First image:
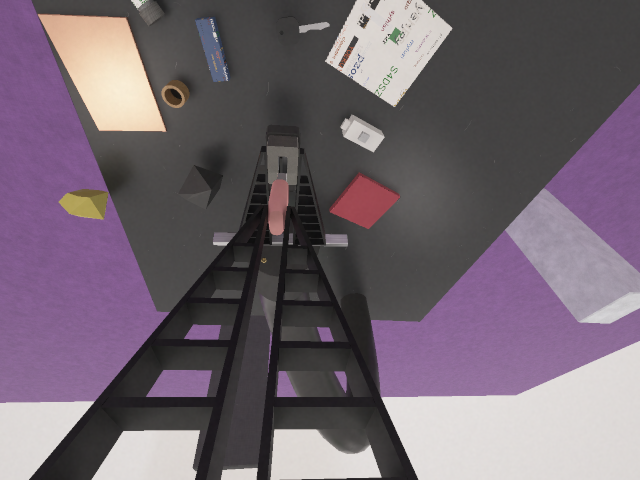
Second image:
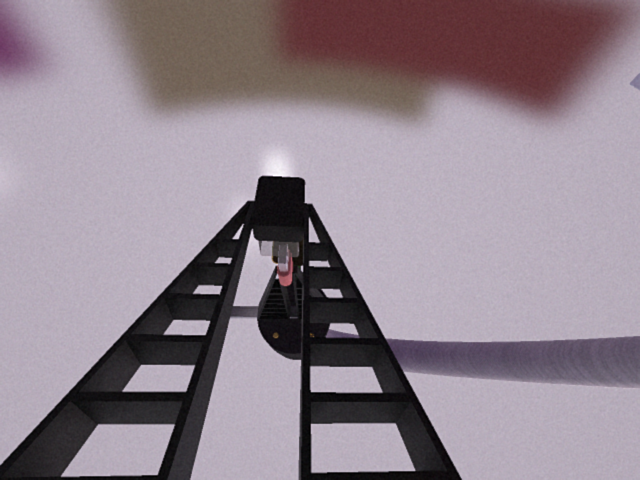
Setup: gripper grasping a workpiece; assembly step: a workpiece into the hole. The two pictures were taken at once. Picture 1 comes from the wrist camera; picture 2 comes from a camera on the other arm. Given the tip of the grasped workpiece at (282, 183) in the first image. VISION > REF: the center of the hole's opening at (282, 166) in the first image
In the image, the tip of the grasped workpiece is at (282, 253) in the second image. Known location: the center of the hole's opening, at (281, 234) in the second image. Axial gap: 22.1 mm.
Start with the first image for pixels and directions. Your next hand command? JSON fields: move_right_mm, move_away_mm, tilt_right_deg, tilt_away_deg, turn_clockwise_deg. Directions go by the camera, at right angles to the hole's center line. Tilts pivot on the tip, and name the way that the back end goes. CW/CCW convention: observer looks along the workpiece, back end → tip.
{"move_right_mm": 0.0, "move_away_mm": 3.4, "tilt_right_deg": 3, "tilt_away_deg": 7, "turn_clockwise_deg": 0}

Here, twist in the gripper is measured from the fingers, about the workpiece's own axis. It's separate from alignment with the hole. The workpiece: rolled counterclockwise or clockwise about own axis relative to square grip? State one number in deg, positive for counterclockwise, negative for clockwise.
0

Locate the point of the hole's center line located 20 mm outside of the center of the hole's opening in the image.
(282, 187)

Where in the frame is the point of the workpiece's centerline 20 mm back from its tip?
(279, 204)

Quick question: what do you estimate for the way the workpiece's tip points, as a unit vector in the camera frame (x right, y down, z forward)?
[-0.03, -0.60, 0.80]

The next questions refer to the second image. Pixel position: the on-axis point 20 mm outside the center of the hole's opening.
(282, 256)

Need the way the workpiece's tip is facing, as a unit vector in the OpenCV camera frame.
[0.03, -0.50, -0.87]

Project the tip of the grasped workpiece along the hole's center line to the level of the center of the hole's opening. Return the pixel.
(281, 228)

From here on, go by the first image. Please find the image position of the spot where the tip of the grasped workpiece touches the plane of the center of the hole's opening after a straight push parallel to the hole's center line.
(282, 161)
